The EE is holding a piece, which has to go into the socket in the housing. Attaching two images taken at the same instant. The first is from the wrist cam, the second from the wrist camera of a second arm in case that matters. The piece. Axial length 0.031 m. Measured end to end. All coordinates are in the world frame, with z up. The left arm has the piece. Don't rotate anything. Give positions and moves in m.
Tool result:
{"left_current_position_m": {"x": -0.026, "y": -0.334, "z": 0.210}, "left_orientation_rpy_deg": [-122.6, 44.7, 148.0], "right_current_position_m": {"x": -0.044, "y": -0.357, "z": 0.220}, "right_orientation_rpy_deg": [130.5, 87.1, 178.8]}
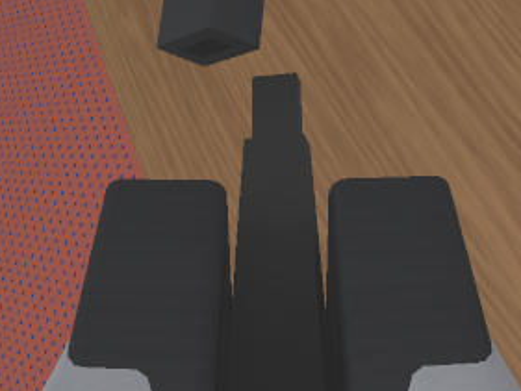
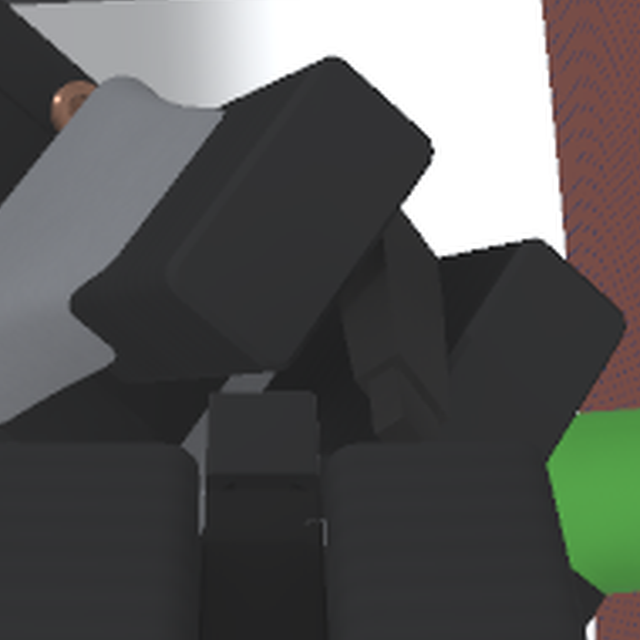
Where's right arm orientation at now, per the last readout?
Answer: [130.5, 87.1, 178.8]
